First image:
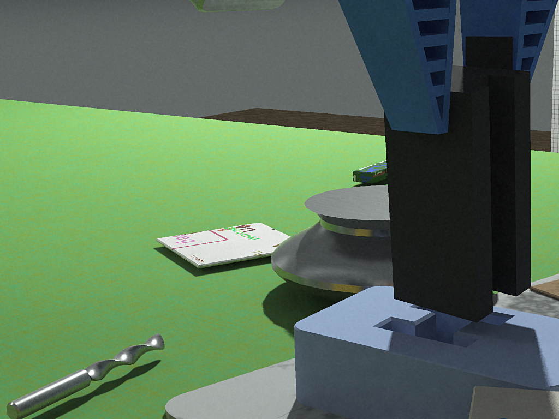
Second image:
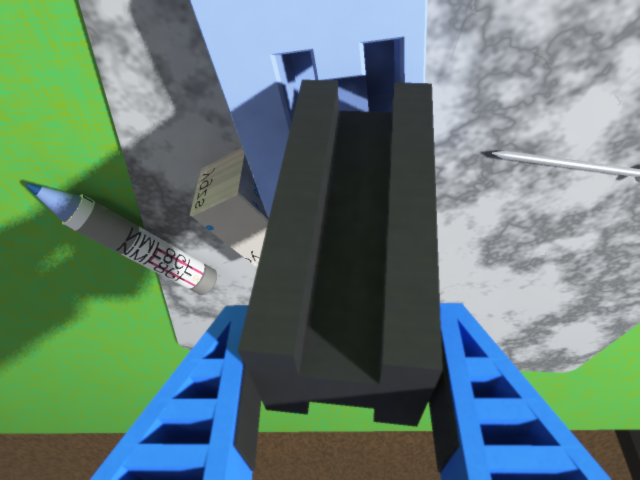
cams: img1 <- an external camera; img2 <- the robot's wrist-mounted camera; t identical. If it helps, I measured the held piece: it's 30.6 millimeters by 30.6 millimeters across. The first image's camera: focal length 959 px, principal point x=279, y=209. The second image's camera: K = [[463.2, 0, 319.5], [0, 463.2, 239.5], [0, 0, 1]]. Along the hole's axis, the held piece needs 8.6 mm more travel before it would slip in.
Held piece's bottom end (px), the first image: x=462, y=292
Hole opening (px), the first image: x=444, y=320
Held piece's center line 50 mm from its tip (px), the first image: x=458, y=139
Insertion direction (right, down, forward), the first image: [0.04, 0.97, 0.23]
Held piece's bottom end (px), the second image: x=364, y=132
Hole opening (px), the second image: x=343, y=102
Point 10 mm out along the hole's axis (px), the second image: x=344, y=126
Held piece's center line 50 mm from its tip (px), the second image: x=348, y=299
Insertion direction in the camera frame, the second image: [0.01, -0.79, 0.62]
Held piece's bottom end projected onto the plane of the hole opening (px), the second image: x=362, y=111
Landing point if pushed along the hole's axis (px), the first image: x=462, y=318

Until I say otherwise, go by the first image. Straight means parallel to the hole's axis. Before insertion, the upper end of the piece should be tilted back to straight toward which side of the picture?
Right

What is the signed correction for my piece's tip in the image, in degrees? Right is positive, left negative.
-2°

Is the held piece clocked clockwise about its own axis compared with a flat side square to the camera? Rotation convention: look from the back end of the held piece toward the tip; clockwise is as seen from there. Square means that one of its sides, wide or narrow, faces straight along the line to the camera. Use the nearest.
Yes

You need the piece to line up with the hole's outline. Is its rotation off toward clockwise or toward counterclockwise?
It's off toward clockwise.

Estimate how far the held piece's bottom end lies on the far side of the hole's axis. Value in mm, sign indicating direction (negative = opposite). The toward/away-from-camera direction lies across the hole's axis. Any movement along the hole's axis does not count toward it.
+3

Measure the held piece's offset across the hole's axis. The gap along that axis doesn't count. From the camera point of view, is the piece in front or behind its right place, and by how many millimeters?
Behind, 3 mm

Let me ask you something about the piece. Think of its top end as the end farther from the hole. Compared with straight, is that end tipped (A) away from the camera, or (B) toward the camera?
B
